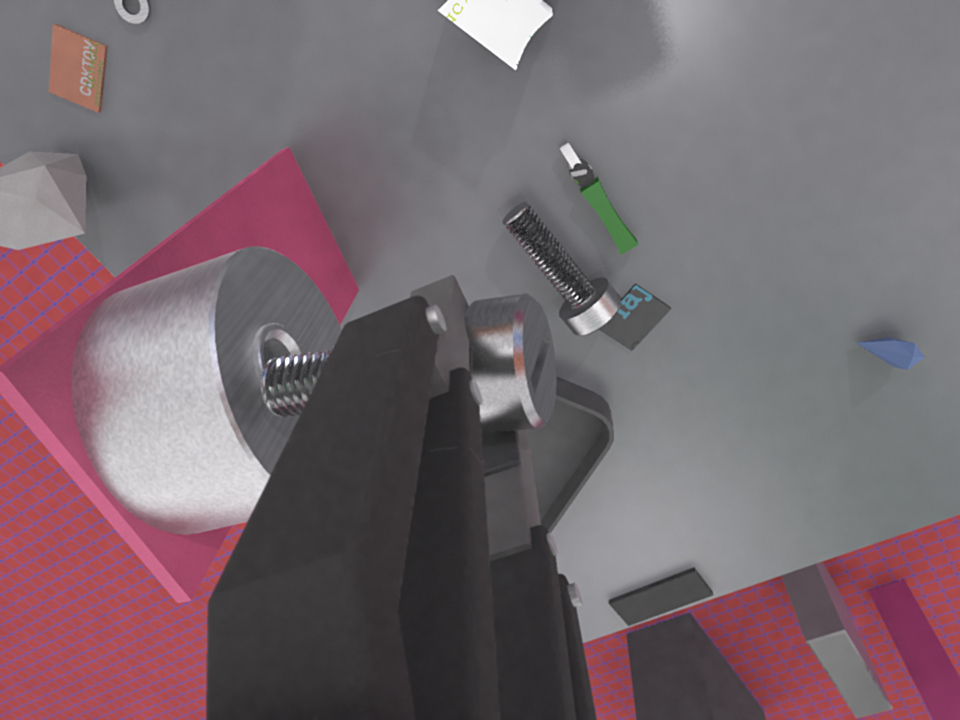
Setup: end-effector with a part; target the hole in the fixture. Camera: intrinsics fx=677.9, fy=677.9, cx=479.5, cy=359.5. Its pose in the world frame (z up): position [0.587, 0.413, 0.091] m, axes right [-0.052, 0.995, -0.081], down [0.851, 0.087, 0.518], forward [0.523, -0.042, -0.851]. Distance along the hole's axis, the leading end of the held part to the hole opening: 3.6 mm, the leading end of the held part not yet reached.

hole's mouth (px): (286, 365)
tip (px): (278, 386)
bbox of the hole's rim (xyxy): [268, 336, 303, 394]
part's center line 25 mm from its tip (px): (363, 378)
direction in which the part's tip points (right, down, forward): [-0.93, 0.10, 0.34]
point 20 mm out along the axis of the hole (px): (350, 346)
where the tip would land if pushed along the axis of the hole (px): (267, 390)
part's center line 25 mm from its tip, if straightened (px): (365, 362)

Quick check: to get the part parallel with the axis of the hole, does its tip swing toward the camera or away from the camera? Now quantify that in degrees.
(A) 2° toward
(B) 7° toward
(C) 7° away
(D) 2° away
B

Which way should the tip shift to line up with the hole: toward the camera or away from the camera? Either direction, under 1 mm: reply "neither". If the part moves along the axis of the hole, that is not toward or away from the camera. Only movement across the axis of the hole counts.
away

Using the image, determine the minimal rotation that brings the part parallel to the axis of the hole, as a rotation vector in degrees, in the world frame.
[-9, -4, 5]

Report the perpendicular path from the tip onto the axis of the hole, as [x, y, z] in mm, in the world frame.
[1.0, 0.4, -13.8]

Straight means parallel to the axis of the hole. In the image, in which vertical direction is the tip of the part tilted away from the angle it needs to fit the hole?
Up

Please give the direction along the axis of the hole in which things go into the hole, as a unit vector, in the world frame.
[0.39, -0.92, 0.00]
